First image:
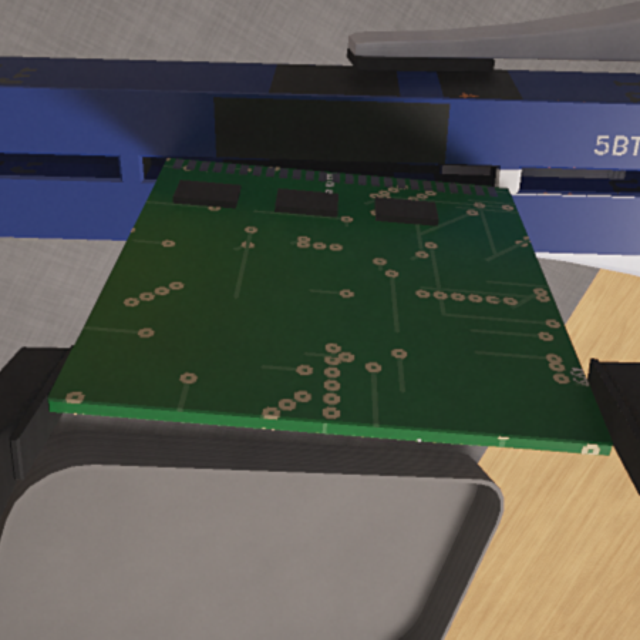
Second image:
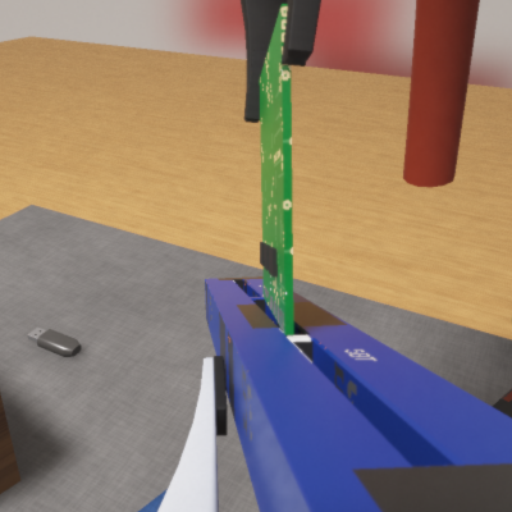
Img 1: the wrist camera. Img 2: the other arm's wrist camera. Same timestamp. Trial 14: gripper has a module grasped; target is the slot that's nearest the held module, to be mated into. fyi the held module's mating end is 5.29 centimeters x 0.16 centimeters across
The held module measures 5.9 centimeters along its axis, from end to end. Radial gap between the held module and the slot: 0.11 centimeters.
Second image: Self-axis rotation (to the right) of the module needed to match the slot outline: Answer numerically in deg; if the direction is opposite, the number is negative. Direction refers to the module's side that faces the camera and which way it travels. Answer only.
4
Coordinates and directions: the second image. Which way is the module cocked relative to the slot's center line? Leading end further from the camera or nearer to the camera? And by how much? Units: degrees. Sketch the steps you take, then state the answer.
If it were straight, the module would be seen about 81° from end-on
It's seen about 80° from end-on
Its tail end leans 81 - 80 = 1° nearer to the camera, so its leading end points further from the camera
So: Further, 1°
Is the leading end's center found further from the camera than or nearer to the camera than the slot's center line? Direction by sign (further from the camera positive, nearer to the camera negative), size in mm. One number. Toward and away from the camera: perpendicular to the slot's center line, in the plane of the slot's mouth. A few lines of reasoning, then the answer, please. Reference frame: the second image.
The second image: leading end at [275, 313], slot at [274, 312]
The first image: leading end at [338, 177], slot at [318, 174]
Let g be the gap along the axis, d the offset away from the second image's camera, and s the offset to the right in the second image
s ≈ 0.3 mm
In the second image it looks -0.1 mm out along the axis: 0.99 g + 0.16 d = -0.1
In the first image it looks 3.1 mm across the axis (right is positive): -1.0 d + 0.08 s = 3.1
Solving: g = 0.4 mm, d = -3.1 mm
So: -3.1
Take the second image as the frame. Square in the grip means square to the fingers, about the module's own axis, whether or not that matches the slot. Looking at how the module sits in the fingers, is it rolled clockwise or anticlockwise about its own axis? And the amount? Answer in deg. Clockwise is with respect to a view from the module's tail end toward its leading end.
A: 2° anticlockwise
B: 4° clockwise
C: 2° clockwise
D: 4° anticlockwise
B
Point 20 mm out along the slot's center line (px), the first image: [312, 233]
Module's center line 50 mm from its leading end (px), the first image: [333, 372]
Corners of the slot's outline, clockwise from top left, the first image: [141, 157], [497, 167], [495, 190], [143, 180]
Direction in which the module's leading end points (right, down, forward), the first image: [0.01, -0.45, 0.89]
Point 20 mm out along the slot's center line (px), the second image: [273, 228]
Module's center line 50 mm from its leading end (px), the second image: [272, 90]
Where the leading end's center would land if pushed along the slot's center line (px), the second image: [275, 314]
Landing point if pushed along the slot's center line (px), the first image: [338, 176]
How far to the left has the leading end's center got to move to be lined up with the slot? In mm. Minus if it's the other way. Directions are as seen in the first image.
3.1
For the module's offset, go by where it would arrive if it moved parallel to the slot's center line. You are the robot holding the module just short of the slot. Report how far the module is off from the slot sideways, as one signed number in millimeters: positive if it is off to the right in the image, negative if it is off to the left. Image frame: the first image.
+3.1 mm
